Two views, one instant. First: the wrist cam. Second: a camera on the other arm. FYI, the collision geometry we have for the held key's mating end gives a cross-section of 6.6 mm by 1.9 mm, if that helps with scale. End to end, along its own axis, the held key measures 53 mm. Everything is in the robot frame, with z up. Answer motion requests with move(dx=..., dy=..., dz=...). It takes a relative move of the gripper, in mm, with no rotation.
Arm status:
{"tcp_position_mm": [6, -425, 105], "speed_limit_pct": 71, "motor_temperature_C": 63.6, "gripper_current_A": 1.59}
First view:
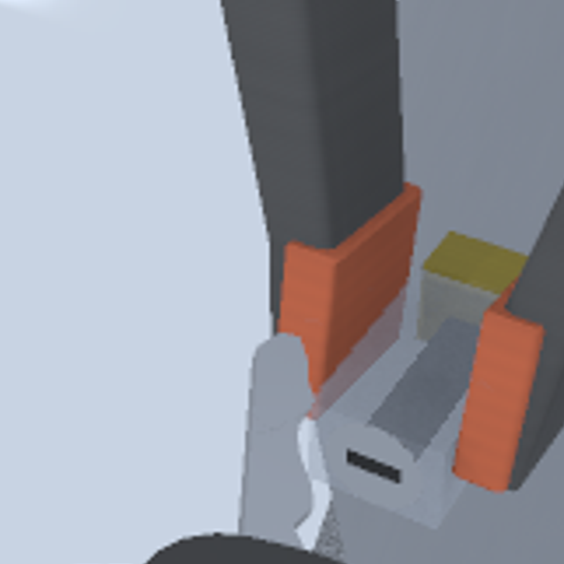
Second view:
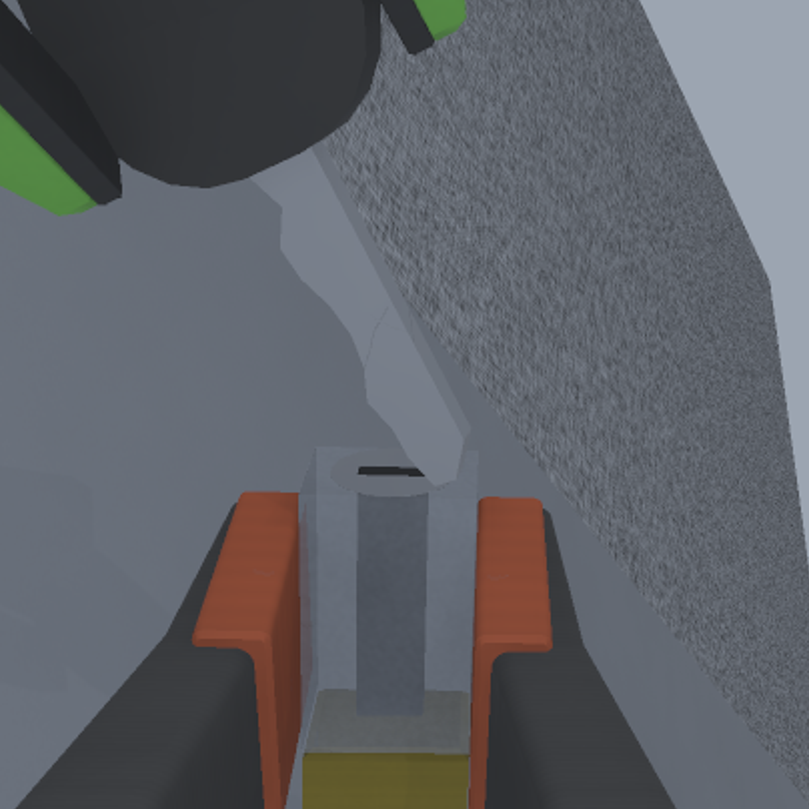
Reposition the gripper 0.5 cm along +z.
move(dx=0, dy=0, dz=5)
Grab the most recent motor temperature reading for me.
63.6 C
